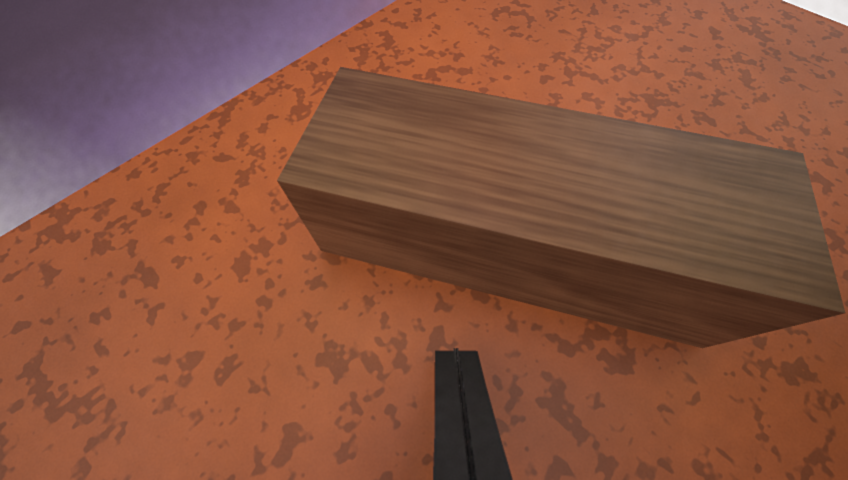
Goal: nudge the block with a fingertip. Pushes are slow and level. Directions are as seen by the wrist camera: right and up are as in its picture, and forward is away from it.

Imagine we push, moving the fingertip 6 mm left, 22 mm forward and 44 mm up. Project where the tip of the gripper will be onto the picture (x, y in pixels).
(434, 230)

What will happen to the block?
It slides, and turns clockwise by about 15° (seen from above).
